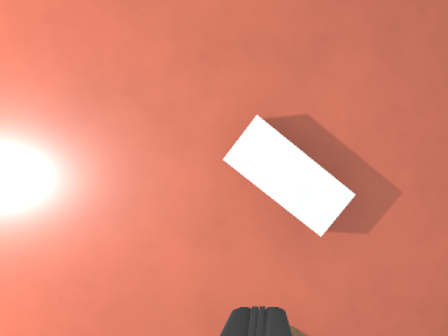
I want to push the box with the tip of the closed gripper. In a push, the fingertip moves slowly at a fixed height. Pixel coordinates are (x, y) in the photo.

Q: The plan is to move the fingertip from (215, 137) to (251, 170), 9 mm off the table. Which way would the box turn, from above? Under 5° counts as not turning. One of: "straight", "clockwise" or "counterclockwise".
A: counterclockwise
